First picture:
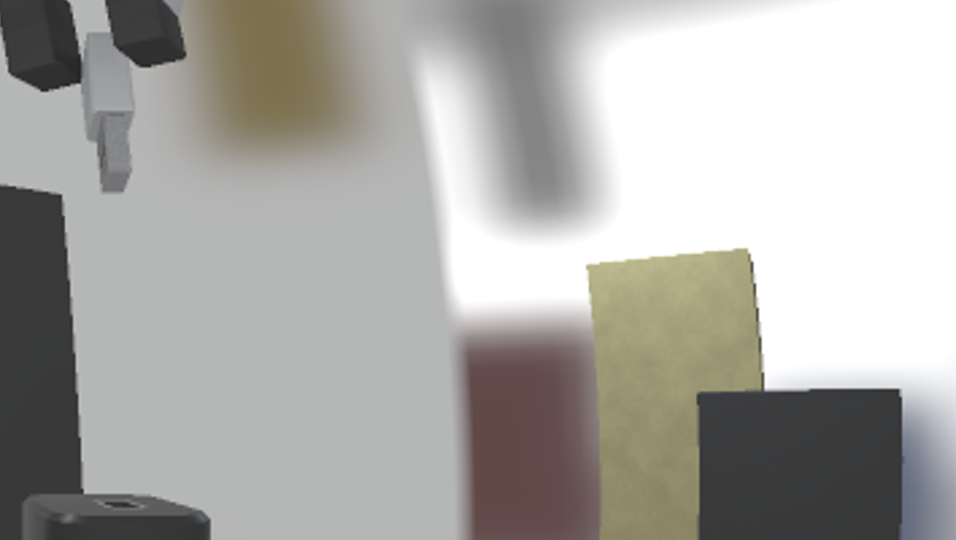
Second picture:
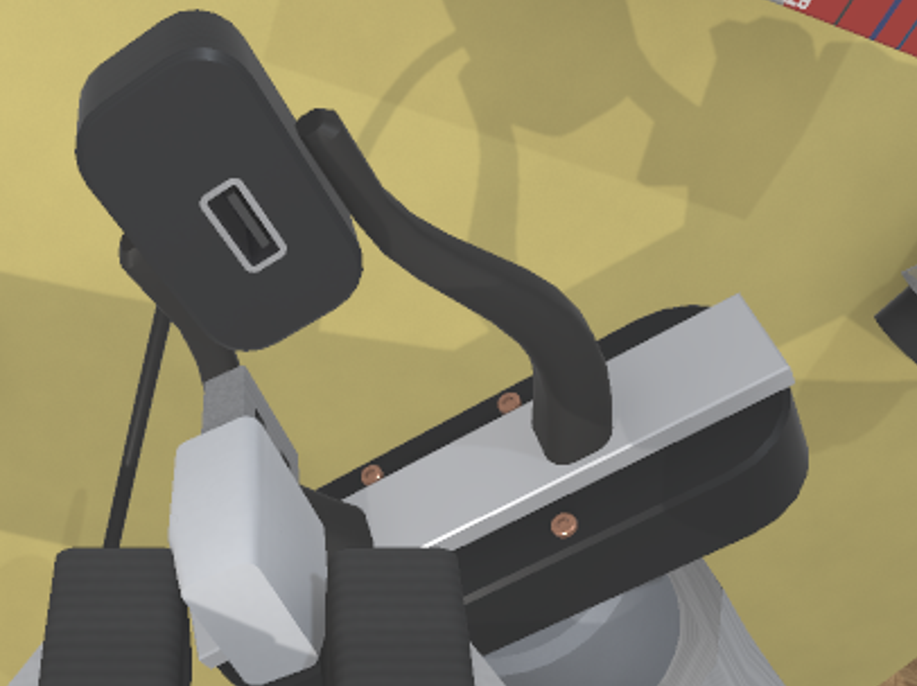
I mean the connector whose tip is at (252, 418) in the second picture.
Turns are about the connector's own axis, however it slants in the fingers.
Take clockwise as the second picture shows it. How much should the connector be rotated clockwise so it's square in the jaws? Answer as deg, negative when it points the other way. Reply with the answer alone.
27
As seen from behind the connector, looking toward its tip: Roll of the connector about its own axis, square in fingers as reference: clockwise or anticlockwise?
Anticlockwise
